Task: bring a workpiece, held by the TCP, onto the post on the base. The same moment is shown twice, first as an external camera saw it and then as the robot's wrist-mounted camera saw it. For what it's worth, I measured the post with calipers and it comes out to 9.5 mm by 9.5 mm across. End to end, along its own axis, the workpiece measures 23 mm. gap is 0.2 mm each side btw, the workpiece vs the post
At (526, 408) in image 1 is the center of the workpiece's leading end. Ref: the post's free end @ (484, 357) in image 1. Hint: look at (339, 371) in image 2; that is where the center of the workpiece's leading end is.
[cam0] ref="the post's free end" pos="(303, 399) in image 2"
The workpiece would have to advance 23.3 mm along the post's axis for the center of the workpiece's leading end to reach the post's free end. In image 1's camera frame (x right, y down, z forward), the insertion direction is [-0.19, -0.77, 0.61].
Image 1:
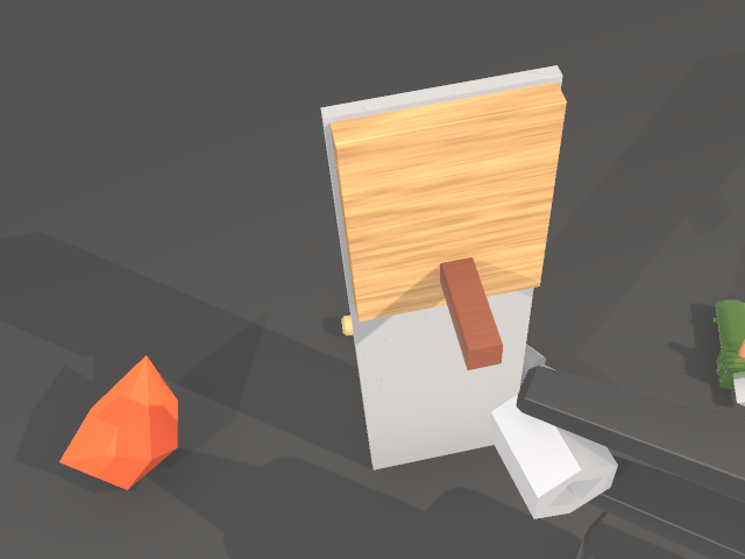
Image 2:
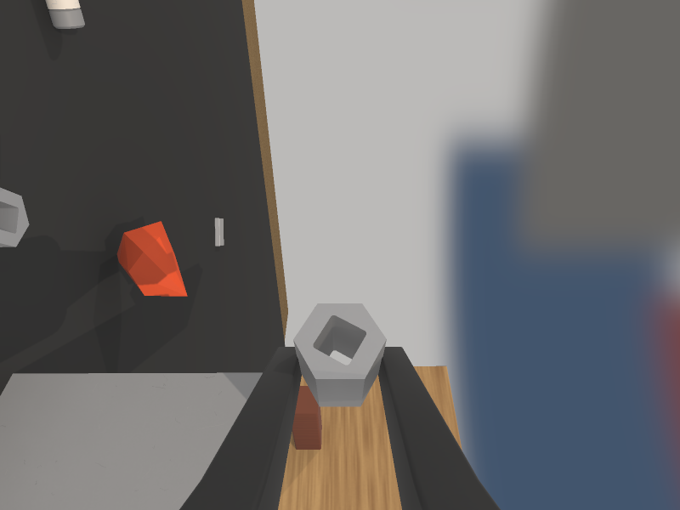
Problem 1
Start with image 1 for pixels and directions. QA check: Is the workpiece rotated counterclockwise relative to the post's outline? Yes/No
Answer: No
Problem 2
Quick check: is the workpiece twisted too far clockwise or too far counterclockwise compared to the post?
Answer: clockwise
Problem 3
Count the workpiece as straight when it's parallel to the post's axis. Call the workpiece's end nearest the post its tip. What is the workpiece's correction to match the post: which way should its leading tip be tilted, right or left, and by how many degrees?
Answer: Right, 10.0 degrees
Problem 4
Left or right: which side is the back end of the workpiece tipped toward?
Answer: Right
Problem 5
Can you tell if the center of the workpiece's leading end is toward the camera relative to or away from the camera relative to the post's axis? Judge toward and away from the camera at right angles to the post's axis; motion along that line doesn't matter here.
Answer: Toward
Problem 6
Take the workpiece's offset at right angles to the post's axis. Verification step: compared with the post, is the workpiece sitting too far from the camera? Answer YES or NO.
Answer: NO
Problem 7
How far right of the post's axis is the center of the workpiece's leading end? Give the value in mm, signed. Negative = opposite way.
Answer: 5.8
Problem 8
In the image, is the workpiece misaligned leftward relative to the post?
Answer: No
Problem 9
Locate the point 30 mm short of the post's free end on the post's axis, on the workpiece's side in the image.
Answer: (518, 459)
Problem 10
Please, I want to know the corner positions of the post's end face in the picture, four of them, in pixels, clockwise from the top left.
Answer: (467, 351), (503, 344), (501, 363), (466, 370)
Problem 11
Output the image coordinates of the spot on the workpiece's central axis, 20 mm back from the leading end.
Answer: (568, 480)
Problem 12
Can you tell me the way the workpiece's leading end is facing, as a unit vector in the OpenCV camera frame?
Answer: [-0.36, -0.72, 0.60]
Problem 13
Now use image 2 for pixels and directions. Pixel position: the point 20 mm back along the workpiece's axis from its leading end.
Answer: (339, 344)
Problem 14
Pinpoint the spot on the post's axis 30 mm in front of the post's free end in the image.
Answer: (296, 349)
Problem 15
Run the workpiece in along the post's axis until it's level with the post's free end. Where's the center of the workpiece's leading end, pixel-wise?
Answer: (340, 408)
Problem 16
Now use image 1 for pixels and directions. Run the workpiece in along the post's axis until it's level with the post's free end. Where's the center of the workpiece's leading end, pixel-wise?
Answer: (499, 329)
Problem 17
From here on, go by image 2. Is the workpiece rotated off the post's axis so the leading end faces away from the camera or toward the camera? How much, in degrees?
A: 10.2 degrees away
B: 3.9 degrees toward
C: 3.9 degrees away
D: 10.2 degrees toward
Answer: A
